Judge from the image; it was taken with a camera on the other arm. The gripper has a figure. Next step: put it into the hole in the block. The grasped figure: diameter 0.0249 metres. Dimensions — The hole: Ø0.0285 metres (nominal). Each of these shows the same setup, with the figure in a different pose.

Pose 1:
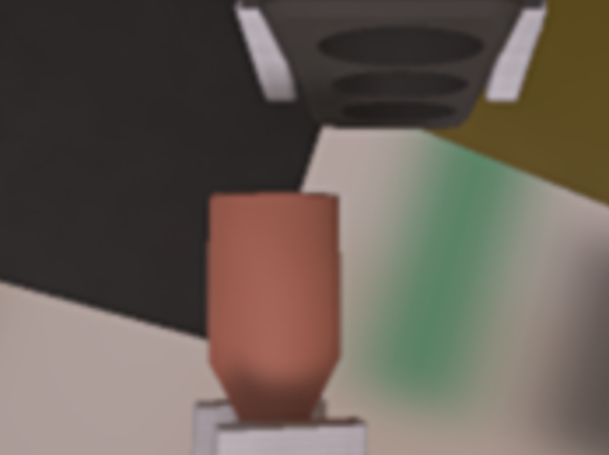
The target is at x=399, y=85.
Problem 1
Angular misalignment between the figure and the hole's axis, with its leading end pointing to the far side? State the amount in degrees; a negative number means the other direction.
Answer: -2
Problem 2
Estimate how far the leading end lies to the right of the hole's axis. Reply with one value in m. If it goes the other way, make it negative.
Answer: -0.0245
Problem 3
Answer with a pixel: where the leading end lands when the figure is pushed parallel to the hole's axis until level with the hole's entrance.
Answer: x=277, y=76
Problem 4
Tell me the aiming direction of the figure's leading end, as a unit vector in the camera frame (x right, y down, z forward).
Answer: [-0.01, -0.99, 0.10]

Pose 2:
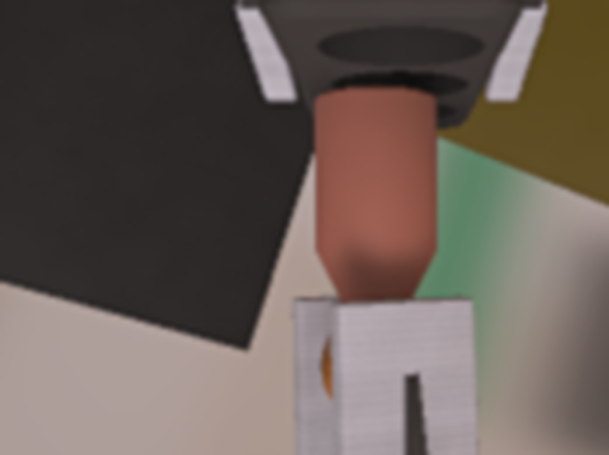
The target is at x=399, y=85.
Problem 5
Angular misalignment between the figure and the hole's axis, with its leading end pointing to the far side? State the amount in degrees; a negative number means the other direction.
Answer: 1
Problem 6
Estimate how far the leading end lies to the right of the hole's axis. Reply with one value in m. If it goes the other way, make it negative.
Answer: -0.0048
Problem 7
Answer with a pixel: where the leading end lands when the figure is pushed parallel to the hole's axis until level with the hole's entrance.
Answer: x=376, y=86
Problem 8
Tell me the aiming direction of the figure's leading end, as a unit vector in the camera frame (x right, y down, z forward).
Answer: [-0.01, -0.99, 0.15]

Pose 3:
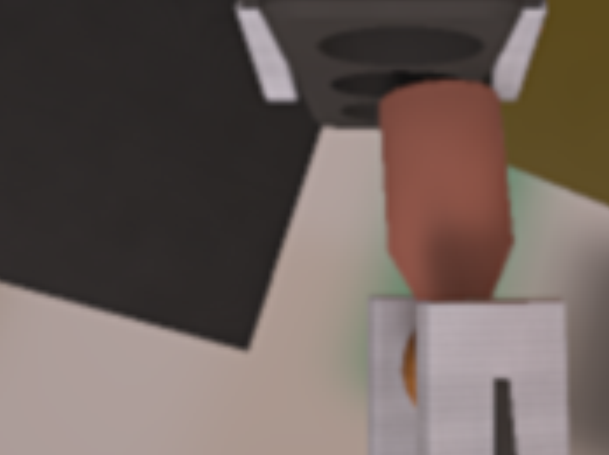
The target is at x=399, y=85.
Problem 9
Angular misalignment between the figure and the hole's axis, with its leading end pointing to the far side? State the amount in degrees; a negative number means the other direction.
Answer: 10
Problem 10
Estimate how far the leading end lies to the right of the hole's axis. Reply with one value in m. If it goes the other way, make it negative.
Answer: 0.0082
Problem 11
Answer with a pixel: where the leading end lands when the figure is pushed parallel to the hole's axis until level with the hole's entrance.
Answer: x=438, y=86
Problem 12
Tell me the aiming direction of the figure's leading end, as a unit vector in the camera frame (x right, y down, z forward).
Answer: [-0.06, -0.95, 0.30]

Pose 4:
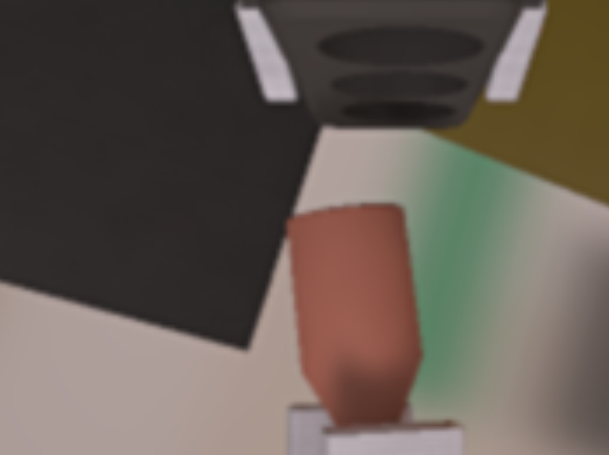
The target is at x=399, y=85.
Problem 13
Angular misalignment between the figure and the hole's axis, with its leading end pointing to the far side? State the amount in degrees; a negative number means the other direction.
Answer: 5
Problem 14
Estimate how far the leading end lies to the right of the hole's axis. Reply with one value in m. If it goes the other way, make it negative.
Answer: -0.0111
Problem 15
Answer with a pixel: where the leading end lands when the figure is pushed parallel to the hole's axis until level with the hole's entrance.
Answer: x=346, y=91
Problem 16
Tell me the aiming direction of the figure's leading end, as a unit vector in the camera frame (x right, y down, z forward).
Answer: [-0.12, -0.97, 0.21]

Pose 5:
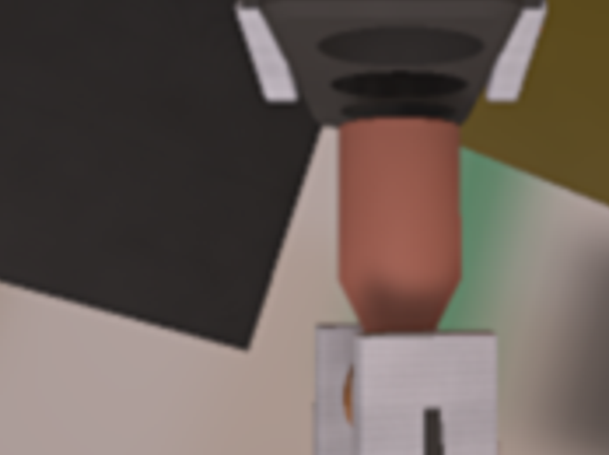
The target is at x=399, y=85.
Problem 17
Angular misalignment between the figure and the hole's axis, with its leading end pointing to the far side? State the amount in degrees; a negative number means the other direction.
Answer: 0
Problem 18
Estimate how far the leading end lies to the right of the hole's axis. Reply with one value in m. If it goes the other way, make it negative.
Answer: 0.0000
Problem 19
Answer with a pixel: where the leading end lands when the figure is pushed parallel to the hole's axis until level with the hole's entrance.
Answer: x=399, y=85
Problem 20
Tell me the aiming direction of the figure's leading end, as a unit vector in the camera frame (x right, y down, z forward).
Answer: [0.00, -0.99, 0.13]

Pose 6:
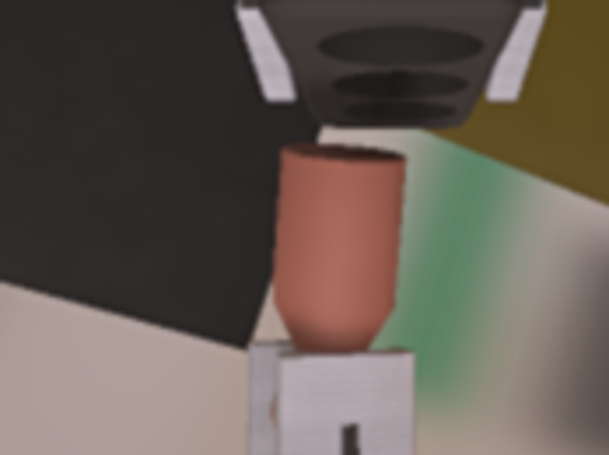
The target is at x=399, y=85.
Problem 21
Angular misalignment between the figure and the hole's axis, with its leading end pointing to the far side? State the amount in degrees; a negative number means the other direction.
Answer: -14
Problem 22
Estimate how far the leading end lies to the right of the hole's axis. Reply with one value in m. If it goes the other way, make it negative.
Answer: -0.0109
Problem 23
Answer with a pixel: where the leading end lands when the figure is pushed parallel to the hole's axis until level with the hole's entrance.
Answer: x=345, y=81
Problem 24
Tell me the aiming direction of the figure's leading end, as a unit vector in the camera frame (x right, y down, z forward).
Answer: [0.08, -0.99, -0.11]

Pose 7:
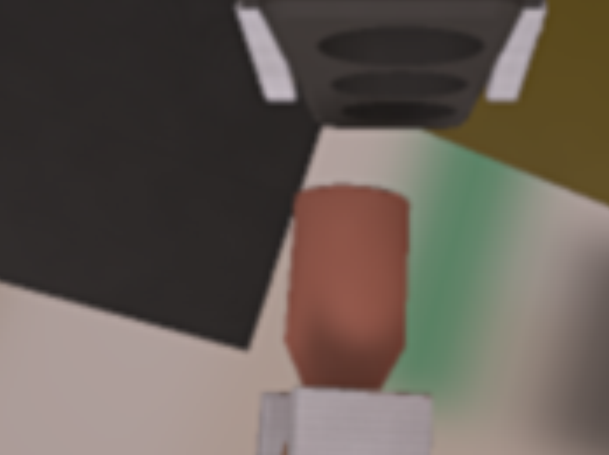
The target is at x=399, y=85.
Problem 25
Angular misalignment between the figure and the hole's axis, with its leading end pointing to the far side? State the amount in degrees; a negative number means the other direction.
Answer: 11
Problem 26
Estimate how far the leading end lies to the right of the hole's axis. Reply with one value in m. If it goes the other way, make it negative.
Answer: -0.0097
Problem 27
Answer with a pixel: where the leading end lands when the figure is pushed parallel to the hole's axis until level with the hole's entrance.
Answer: x=353, y=96
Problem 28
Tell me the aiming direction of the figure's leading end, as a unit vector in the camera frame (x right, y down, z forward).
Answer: [0.04, -0.95, 0.32]

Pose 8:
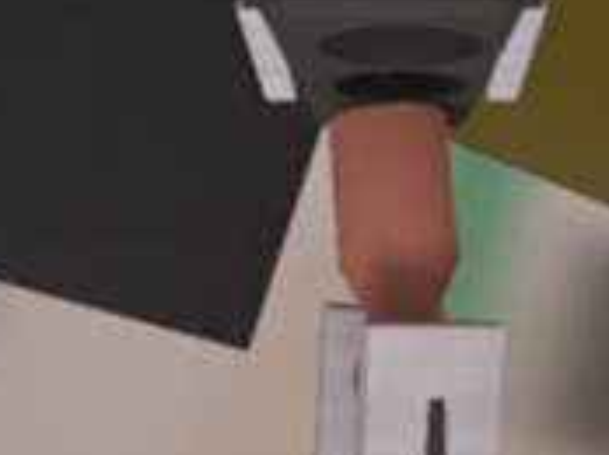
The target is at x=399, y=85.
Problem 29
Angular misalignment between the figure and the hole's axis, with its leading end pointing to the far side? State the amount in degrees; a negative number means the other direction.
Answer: 5
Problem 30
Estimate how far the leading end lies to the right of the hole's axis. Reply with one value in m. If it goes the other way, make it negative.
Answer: -0.0027
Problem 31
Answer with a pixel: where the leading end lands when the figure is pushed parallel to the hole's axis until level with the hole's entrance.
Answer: x=386, y=90
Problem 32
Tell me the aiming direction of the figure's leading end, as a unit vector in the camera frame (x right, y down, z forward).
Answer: [-0.08, -0.97, 0.22]
